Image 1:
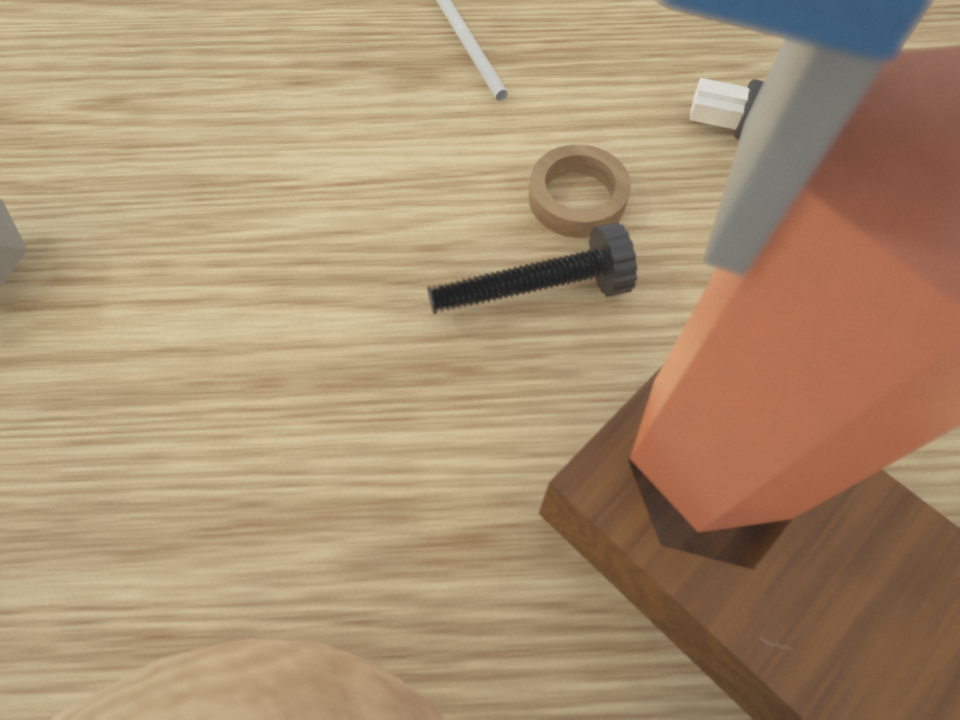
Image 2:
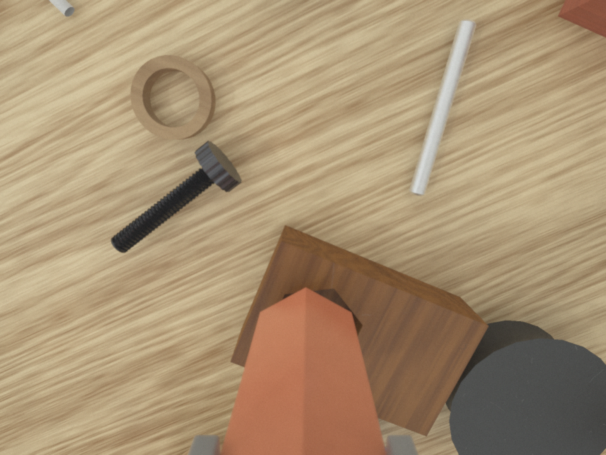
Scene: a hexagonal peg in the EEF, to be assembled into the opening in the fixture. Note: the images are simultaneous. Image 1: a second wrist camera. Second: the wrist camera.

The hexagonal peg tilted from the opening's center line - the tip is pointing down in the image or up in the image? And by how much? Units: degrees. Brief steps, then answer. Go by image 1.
Tip at (719, 446)
50 mm back along its center line: (855, 305)
If it were straight, that would be at (858, 308)
The difference has a component of 2.4 px up in the image
At about 7.56 px/mm, that's 2.4 / 7.56 = 0.3 mm
Its back end leans asin(0.3 / 50) = 0° that way
Answer: 0 degrees

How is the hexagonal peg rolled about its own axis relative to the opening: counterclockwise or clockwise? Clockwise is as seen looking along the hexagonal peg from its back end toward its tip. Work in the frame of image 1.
Counterclockwise

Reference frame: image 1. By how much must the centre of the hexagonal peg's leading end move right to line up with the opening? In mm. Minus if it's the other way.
1.7

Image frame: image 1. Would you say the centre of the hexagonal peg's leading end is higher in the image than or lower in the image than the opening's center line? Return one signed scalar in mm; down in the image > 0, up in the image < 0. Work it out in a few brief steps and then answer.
Tip at (719, 446), opening at (714, 482)
Gap along the axis ≈ 10.3 mm
Pushed straight in, it lands at (703, 462)
Its miss has a component of 19.5 px up in the image
Scale that way ≈ 4.92 px/mm
Offset = 19.5 / 4.92 = 4.0 mm
Answer: -4.0

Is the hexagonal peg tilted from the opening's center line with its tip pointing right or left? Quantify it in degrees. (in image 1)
0 degrees
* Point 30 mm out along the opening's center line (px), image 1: (776, 429)
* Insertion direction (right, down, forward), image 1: [0.00, 0.45, 0.89]
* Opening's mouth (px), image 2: (314, 330)
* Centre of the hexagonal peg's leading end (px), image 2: (305, 336)
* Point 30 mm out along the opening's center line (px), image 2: (316, 379)
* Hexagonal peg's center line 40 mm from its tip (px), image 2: (304, 416)
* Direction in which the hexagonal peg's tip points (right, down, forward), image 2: [0.01, -0.21, 0.98]
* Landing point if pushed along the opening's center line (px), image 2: (305, 322)
